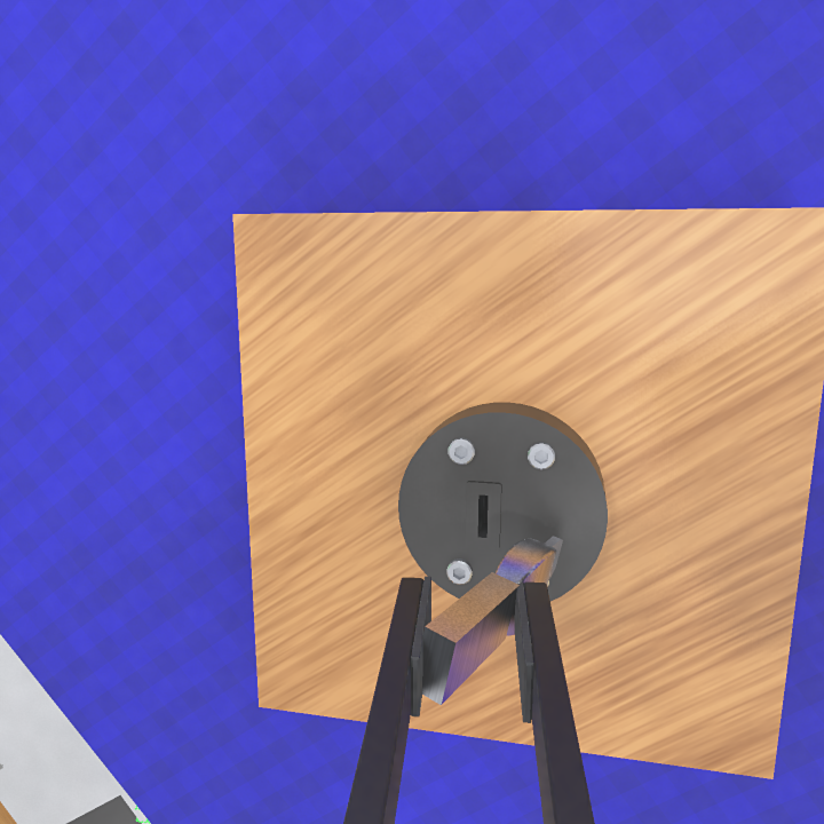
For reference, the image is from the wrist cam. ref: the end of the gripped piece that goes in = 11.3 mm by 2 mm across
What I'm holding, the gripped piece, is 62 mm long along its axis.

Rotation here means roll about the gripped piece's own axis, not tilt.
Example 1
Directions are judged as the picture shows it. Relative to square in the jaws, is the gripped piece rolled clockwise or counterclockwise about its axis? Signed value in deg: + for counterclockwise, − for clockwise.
-12
